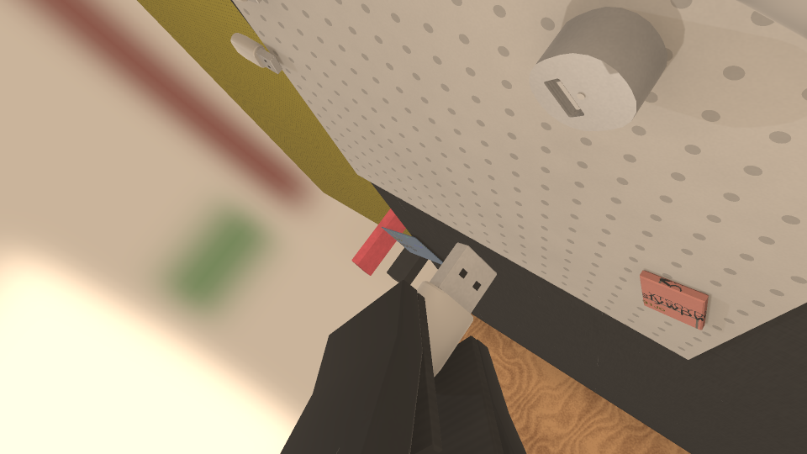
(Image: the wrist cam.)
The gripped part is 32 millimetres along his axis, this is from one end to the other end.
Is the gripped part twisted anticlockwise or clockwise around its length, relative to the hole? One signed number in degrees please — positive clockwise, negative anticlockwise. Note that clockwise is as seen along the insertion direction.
2.4

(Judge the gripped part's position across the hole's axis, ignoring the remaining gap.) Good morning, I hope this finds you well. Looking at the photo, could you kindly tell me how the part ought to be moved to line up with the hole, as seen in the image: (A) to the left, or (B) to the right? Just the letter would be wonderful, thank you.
A

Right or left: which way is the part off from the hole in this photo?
It's off to the right.

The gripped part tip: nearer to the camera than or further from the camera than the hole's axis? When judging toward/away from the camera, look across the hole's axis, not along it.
Further

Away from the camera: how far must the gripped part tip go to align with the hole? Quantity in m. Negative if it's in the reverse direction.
-0.0035

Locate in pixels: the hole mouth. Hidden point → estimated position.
[564, 98]

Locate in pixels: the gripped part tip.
[477, 257]

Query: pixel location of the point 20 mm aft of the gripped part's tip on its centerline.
[429, 327]

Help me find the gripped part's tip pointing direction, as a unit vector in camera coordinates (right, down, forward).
[0.58, -0.79, 0.19]

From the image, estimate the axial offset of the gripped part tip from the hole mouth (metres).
0.0459 m

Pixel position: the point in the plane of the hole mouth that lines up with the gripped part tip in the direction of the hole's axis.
[575, 115]

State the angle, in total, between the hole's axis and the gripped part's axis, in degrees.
0.0°
